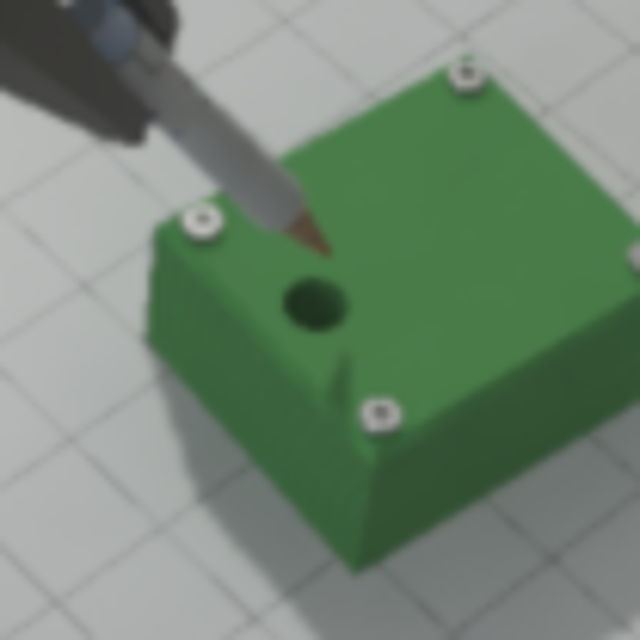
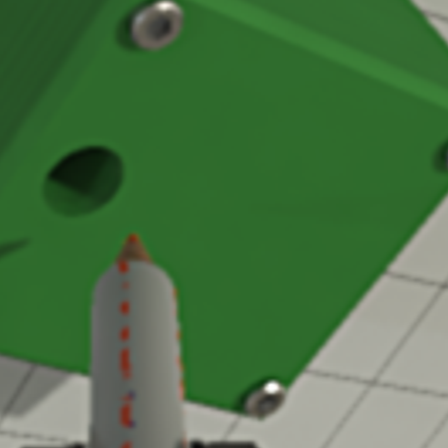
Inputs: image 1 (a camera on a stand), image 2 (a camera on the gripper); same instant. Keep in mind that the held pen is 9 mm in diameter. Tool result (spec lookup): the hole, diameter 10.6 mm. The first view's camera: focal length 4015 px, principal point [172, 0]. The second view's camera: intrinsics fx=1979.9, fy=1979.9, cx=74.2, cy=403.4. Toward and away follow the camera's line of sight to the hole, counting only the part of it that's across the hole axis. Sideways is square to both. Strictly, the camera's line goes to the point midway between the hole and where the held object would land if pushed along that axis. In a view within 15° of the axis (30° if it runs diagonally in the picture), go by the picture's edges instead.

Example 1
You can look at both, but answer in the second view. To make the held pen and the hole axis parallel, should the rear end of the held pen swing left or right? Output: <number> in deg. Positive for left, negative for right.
-9
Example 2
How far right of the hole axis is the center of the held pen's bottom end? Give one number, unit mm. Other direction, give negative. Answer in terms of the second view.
1.7
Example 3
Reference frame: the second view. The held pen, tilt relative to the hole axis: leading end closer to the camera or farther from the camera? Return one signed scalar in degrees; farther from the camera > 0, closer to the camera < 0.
30
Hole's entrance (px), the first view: [315, 304]
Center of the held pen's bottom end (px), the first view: [330, 255]
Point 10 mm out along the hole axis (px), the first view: [321, 265]
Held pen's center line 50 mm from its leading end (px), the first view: [196, 124]
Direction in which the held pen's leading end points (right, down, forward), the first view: [0.42, 0.43, 0.80]
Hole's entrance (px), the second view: [83, 181]
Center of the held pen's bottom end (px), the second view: [132, 236]
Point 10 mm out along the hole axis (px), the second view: [113, 233]
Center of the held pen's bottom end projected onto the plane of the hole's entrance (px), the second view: [100, 182]
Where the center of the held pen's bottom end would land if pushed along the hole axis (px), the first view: [324, 295]
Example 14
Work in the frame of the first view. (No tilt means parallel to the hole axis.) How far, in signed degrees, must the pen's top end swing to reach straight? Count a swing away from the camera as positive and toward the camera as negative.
+17°
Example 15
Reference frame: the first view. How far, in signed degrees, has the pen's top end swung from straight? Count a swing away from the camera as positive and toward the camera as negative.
-17°
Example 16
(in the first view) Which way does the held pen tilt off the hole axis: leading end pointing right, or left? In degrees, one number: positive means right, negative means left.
26
